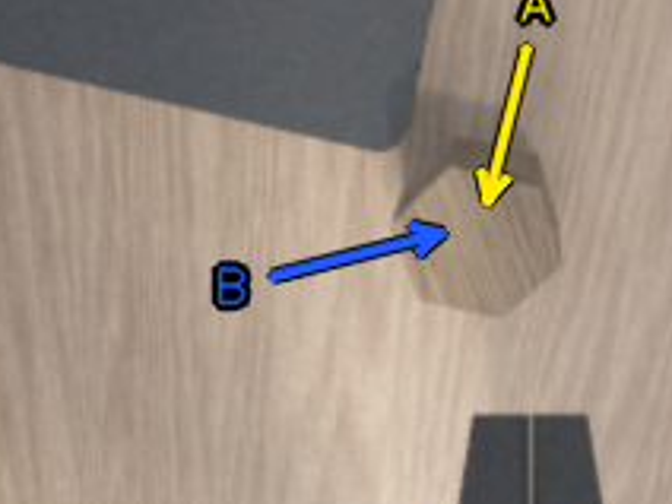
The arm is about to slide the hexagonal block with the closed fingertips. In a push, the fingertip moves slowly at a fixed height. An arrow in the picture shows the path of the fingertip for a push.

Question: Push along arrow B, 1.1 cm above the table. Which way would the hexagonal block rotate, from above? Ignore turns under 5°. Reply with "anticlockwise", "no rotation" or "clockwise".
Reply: no rotation
